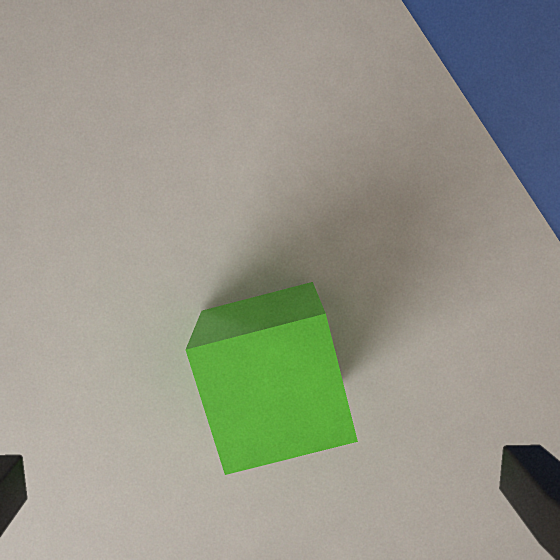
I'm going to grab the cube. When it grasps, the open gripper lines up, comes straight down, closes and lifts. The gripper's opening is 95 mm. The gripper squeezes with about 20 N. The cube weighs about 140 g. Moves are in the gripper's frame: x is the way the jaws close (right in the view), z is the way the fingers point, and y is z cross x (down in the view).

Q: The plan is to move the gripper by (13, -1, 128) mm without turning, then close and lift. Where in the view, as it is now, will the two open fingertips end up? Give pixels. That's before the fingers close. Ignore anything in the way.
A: (185, 304) and (404, 302)

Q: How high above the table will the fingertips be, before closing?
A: 23 mm

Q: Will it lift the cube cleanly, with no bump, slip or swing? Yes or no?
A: No
